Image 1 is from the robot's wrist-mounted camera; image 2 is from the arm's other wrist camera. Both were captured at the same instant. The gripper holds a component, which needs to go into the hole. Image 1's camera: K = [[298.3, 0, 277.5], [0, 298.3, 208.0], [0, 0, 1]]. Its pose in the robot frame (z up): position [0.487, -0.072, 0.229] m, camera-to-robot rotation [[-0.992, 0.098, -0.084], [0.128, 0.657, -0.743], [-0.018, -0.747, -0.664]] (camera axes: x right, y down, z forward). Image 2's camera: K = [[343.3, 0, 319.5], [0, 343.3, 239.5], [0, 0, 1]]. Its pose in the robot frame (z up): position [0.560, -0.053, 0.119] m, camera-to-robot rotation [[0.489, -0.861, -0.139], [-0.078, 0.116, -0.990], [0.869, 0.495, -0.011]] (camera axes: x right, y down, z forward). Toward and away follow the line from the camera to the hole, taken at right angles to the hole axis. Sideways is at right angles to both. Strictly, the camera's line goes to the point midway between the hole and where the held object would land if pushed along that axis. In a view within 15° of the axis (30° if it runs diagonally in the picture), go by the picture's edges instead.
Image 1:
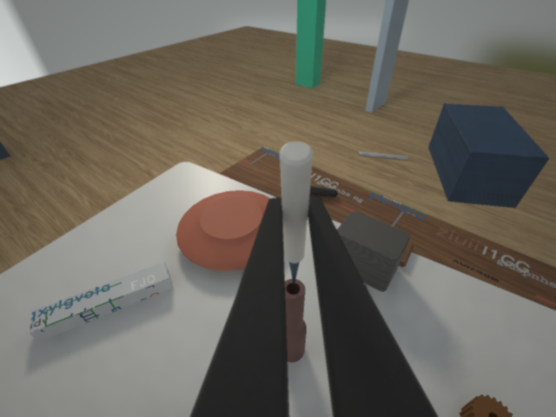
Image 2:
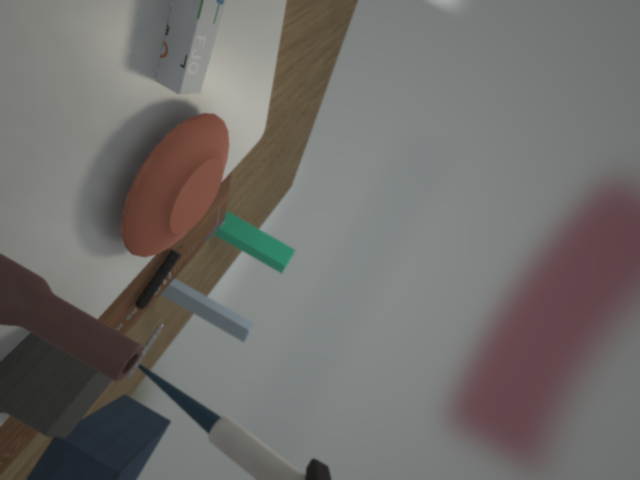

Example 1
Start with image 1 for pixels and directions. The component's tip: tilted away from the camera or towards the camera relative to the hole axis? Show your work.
If it were straight, the component would be seen about 34° from end-on
It's seen about 20° from end-on
Its back end leans 34 - 20 = 14° towards the camera, so its tip points away from the camera
So: away
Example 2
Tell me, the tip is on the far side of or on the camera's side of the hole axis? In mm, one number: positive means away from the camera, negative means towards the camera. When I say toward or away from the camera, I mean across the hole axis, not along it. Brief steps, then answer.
Image 1: tip at (293, 282), hole at (293, 288)
Image 2: tip at (139, 365), hole at (130, 363)
Let g be the gap along the axis, d the offset away from image 1's camera, and s the offset to the right in image 1
s ≈ 0.4 mm
In image 1 it looks 3.4 mm out along the axis: 0.55 g + 0.84 d = 3.4
In image 2 it looks 3.1 mm out along the axis: 0.97 g + 0.23 d + 0.12 s = 3.1
Solving: g = 2.6 mm, d = 2.4 mm
So: 2.4
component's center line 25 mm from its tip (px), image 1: (294, 265)
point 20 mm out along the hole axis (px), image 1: (293, 267)
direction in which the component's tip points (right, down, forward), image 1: [0.04, 0.55, 0.83]
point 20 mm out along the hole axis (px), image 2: (177, 390)
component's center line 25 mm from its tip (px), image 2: (188, 404)
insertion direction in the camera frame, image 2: [-0.87, -0.50, 0.01]
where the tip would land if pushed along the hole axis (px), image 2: (133, 362)
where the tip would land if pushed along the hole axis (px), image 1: (293, 285)
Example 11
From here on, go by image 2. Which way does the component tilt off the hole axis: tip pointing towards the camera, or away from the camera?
away
